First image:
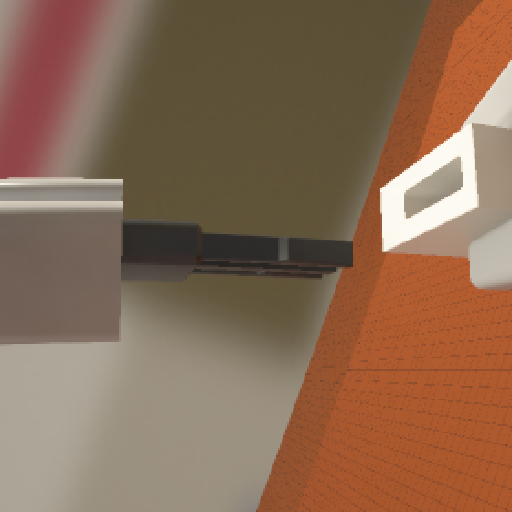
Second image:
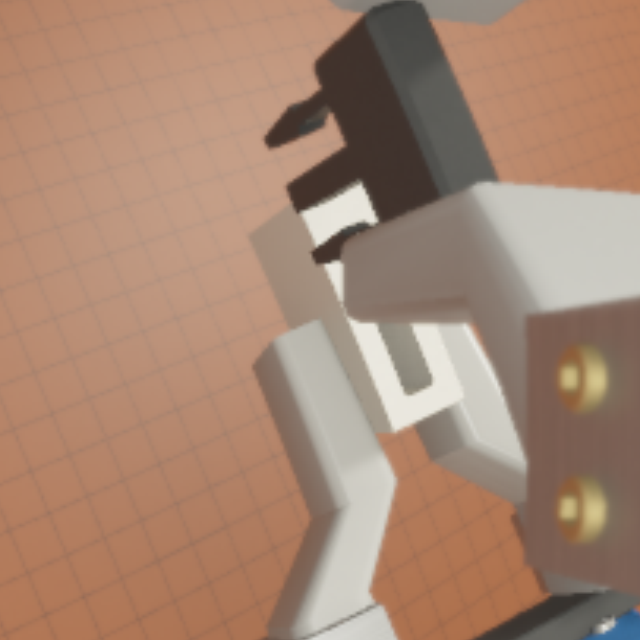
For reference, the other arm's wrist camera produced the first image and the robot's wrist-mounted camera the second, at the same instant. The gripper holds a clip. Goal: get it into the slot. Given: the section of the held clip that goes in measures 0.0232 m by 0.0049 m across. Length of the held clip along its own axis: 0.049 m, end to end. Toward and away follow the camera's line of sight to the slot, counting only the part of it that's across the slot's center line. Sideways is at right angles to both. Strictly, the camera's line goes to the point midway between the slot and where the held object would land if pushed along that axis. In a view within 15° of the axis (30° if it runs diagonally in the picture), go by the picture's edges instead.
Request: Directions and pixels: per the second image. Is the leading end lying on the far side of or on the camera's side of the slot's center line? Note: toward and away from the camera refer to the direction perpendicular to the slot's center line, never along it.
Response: camera's side
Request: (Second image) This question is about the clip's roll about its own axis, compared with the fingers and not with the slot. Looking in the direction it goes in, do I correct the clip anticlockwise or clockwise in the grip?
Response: clockwise
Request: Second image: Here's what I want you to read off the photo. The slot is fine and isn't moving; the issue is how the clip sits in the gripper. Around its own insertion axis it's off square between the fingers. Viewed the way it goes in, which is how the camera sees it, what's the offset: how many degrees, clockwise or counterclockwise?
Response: 21 degrees counterclockwise
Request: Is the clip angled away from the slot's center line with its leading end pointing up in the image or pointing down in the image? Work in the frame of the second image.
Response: up
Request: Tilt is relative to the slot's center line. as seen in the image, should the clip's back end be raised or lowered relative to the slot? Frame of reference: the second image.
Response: it should be raised.
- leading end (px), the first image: [334, 261]
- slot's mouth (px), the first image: [430, 190]
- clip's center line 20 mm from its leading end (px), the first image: [238, 256]
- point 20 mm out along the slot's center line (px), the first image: [323, 181]
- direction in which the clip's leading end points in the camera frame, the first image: [0.98, 0.01, 0.21]
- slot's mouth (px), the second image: [392, 322]
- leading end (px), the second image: [303, 195]
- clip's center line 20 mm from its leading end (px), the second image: [351, 166]
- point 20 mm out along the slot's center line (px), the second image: [443, 307]
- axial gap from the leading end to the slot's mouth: 11.0 mm
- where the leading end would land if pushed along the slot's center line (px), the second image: [283, 210]
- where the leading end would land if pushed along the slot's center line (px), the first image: [384, 263]
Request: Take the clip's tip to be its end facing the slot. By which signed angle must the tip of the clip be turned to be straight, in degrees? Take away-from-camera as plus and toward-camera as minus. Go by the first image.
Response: -2°
